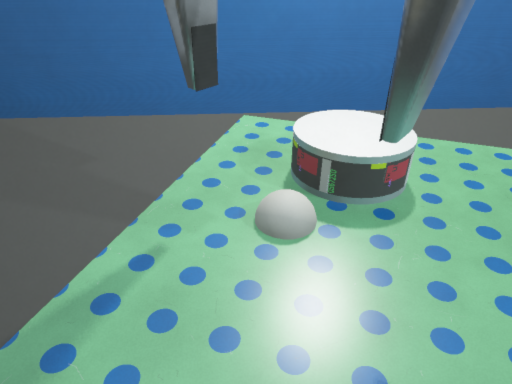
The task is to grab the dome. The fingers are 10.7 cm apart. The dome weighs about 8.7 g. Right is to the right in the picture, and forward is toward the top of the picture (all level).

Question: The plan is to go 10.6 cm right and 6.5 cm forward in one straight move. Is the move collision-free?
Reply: Yes
